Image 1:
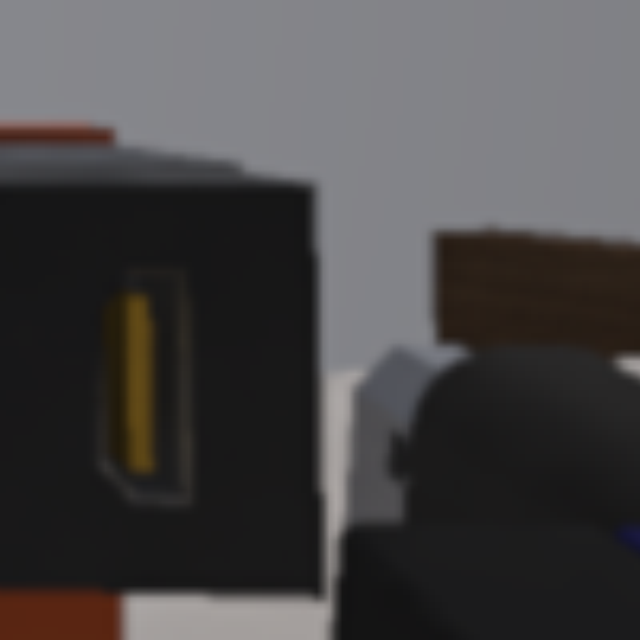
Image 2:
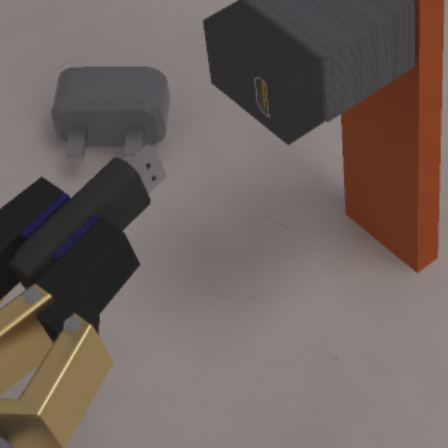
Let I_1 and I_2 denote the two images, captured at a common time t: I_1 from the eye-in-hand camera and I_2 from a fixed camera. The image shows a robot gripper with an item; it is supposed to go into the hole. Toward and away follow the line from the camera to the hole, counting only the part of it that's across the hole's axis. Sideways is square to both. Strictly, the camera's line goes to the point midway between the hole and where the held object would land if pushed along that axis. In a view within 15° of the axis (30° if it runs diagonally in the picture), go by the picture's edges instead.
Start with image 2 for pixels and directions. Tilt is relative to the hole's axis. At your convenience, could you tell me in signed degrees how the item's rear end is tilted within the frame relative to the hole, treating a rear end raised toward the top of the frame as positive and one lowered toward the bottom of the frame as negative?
-12.0°

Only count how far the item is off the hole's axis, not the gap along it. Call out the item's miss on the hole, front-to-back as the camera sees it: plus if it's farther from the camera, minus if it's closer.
-1 mm

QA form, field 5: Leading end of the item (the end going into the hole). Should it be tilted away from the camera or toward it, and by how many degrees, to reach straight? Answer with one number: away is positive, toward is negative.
2.8°

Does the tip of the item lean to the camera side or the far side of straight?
It leans to the camera side, by 2.8°.

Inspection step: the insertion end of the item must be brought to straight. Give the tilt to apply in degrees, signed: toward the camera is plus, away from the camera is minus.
-2.8°
